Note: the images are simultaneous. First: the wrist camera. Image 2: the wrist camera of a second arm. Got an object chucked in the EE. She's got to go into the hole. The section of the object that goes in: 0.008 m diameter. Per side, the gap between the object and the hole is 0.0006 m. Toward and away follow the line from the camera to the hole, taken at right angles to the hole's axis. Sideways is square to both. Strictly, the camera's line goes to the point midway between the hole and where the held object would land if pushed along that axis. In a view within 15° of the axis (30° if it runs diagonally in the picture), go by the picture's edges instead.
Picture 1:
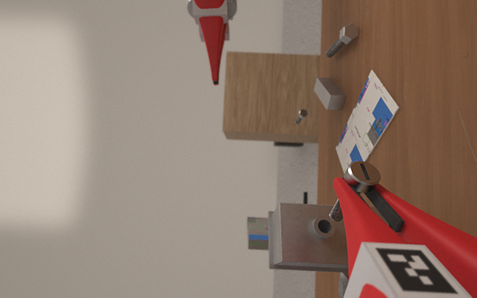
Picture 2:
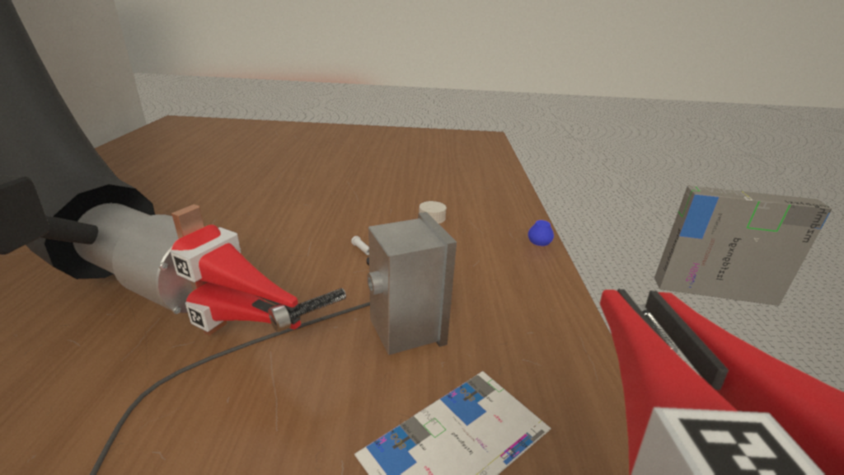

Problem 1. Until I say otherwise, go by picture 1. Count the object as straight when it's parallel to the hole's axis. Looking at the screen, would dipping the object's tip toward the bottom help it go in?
No
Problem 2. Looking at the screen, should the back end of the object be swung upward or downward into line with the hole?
downward
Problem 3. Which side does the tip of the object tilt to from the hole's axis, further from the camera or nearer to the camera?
Nearer
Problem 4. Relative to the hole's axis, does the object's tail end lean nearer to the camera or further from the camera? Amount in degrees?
Further, 7°
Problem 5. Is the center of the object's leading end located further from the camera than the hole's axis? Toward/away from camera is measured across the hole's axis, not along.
Yes
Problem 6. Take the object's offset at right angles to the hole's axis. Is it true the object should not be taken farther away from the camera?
Yes
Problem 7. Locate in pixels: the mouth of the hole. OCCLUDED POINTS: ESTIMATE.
(324, 226)
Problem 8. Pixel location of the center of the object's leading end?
(335, 216)
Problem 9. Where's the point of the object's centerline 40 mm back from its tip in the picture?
(360, 178)
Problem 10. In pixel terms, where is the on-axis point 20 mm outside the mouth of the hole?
(335, 220)
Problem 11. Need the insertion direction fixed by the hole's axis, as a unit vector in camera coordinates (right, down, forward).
[-0.01, 0.48, 0.88]
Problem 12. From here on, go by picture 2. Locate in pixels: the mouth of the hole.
(370, 283)
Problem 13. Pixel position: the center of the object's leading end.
(343, 293)
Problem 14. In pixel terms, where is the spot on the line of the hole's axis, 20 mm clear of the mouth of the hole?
(340, 290)
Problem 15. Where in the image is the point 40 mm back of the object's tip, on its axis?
(283, 316)
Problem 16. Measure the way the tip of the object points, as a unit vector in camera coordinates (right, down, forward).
[0.78, -0.26, 0.57]
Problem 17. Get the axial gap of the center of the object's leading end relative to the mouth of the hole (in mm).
18.9 mm
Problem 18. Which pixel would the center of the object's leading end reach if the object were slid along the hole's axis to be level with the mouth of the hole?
(371, 287)
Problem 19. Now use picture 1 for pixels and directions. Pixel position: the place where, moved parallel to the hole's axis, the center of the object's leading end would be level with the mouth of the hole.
(325, 222)
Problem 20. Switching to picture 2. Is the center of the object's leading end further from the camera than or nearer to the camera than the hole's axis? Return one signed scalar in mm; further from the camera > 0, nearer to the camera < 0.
-1.4
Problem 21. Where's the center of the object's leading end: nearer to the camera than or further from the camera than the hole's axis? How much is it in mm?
Nearer, 1.4 mm
